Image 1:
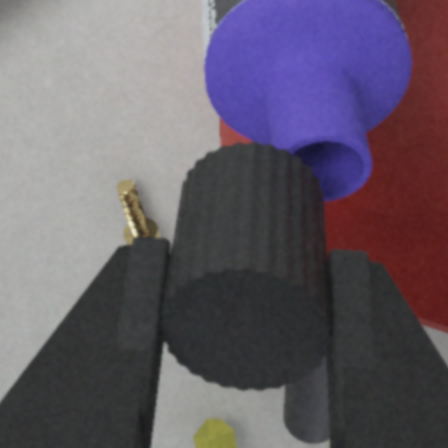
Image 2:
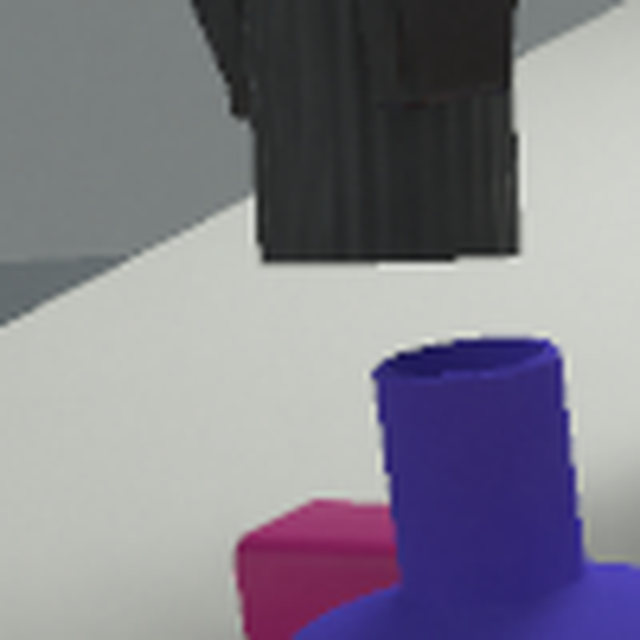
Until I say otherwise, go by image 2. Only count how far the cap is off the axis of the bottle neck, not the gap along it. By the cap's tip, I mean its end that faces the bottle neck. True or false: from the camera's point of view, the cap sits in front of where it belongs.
False
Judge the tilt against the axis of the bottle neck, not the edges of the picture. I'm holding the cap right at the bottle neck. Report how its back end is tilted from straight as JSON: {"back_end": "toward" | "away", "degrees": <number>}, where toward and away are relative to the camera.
{"back_end": "away", "degrees": 9}
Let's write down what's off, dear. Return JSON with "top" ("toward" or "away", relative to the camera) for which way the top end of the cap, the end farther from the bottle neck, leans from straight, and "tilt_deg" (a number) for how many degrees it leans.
{"top": "away", "tilt_deg": 9}
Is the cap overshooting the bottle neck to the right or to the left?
left
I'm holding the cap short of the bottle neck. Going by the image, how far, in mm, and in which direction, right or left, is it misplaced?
4.8 mm, left
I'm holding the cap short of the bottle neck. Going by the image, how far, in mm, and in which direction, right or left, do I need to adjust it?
4.8 mm, right
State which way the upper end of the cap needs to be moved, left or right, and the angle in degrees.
Left, 5 degrees
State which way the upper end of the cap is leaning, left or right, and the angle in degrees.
Right, 5 degrees
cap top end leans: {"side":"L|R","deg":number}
{"side":"R","deg":5}
